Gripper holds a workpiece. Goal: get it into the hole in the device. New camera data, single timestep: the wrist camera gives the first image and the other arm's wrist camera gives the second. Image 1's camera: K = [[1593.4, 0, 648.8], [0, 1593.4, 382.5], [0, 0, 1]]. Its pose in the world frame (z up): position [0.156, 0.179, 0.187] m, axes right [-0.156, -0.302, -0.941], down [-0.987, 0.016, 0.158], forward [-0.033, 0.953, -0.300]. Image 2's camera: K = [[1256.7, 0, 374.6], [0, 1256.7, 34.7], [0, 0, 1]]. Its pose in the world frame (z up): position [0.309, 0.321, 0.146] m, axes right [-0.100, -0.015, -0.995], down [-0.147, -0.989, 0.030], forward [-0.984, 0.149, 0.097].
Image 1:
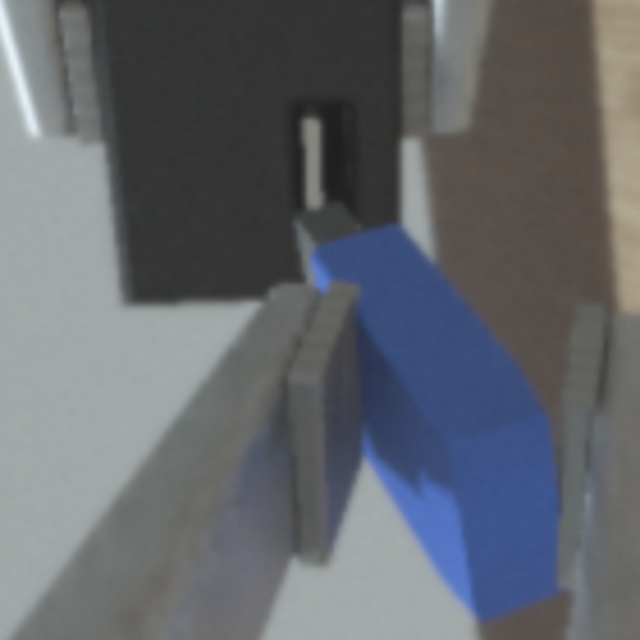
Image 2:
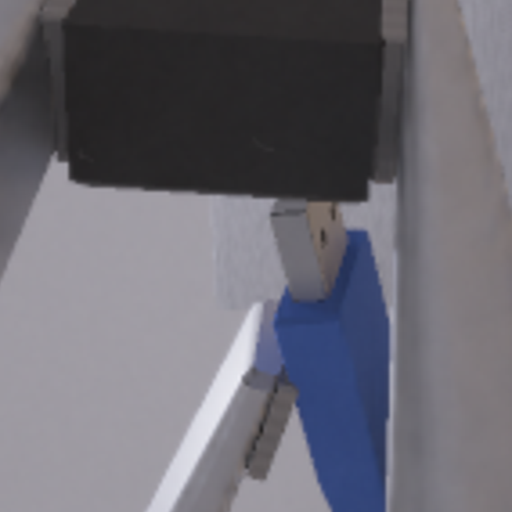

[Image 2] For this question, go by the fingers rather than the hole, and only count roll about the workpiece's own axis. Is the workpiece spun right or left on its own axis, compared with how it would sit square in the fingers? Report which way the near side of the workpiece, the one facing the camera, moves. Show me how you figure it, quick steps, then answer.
Across its tip, its midline runs from [280, 185] to [317, 182]
Square in the fingers, that would run from [279, 187] to [318, 180]
So it's rolled about 8° left
Answer: left
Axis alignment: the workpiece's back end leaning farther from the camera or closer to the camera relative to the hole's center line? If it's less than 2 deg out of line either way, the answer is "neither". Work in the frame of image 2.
neither
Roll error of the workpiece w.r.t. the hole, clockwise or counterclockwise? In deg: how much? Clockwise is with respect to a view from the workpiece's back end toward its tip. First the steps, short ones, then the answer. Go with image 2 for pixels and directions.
Across its tip, its midline runs from [280, 185] to [317, 182]
Matched to the hole, that would run from [279, 187] to [318, 180]
So it's rolled about 8° counterclockwise
Answer: 8 deg counterclockwise
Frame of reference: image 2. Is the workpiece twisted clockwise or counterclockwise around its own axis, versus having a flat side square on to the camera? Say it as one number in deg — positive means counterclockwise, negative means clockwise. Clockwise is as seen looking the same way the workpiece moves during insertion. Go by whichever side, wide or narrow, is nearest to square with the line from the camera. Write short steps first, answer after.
Across its tip, its midline runs from [280, 185] to [317, 182]
Square to the camera, that would run from [279, 189] to [317, 178]
So it's rolled about 20° counterclockwise
Answer: 20
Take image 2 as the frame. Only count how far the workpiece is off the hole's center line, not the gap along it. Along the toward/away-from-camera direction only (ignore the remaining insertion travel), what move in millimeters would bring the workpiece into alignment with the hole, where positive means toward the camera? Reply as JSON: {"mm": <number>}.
{"mm": 4.1}
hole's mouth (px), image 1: [322, 167]
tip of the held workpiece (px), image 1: [327, 264]
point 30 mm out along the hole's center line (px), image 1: [340, 322]
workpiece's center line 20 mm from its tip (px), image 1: [404, 370]
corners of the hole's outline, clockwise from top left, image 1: [292, 105], [349, 105], [352, 227], [297, 228]
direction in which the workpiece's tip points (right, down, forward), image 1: [-0.46, -0.49, 0.74]
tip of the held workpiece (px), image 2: [298, 184]
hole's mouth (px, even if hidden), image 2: [302, 106]
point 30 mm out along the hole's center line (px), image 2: [292, 334]
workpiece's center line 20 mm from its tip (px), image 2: [335, 326]
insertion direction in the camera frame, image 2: [0.06, -0.91, -0.41]
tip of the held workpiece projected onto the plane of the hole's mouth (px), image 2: [302, 89]
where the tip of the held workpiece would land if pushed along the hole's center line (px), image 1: [321, 206]
